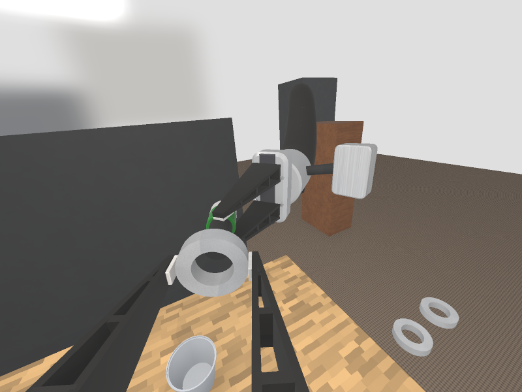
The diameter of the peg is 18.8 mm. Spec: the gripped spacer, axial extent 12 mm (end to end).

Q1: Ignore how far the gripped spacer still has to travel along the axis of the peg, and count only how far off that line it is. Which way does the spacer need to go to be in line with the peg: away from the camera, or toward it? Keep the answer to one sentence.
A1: It needs to go toward the camera.
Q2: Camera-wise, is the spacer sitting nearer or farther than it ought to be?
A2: farther
